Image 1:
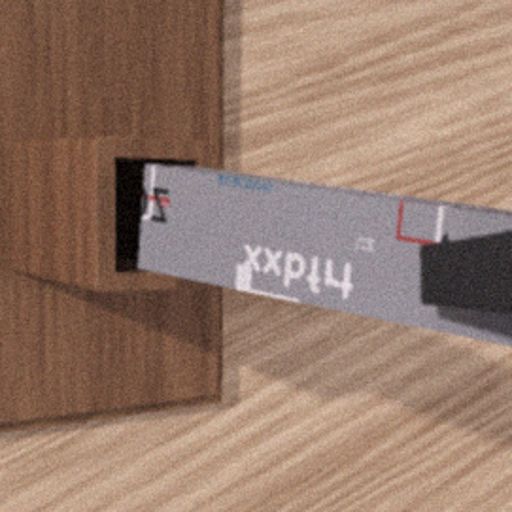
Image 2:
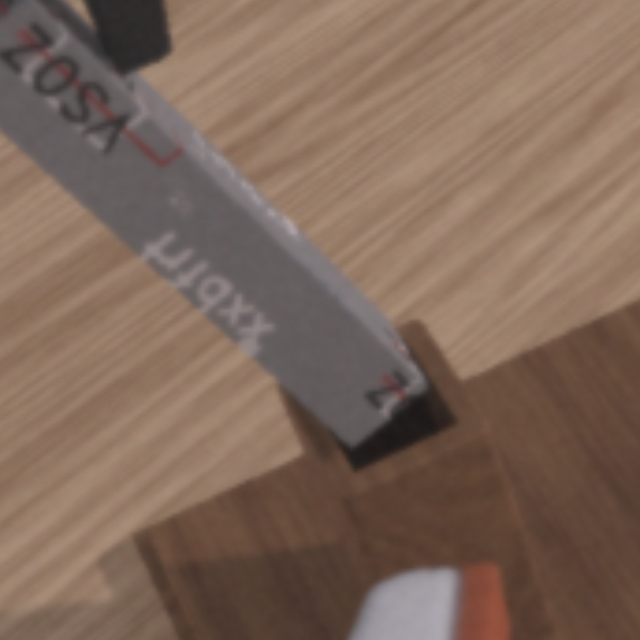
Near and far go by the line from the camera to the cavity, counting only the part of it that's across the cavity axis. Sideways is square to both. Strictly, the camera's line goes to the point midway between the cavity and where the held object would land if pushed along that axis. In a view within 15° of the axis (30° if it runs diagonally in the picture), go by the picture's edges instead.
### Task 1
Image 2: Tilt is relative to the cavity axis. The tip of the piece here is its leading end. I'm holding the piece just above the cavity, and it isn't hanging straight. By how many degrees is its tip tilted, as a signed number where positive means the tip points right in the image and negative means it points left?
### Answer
20.2°
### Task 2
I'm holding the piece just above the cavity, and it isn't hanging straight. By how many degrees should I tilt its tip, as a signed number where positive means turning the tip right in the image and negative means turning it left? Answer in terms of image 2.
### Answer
-20.2°
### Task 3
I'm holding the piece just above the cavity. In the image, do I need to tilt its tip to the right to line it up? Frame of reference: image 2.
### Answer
No
